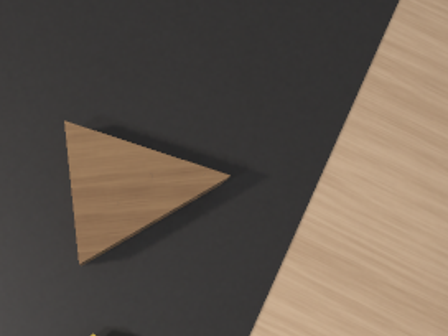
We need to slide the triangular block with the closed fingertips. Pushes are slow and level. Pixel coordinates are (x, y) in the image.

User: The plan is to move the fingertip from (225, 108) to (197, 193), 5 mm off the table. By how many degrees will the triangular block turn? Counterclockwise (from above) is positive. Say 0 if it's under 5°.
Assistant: -41
